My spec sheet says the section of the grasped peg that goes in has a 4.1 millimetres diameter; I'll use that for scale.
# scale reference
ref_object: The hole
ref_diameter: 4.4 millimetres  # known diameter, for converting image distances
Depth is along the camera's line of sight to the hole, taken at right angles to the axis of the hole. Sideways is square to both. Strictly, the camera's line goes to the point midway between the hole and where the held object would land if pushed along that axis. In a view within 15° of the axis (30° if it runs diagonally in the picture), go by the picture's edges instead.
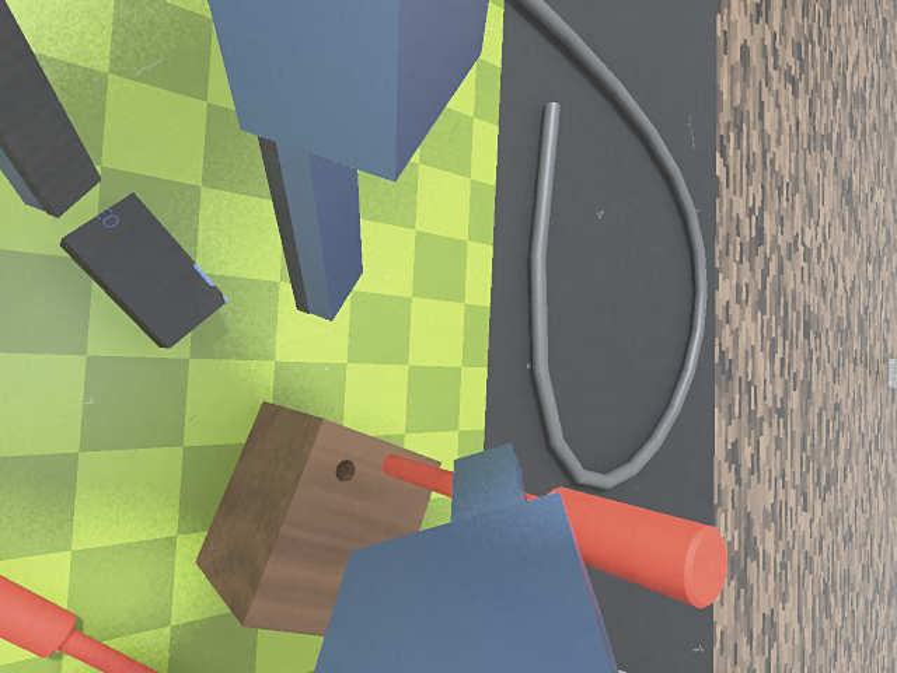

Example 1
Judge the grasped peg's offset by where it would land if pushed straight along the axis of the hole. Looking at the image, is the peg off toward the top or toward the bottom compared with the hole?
It's off toward the top of the image.
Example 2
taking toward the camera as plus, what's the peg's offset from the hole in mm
-3.4 mm
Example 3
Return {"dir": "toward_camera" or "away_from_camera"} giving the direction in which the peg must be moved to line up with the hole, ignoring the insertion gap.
{"dir": "toward_camera"}
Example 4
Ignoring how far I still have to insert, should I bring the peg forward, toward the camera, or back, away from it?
I should bring it forward.
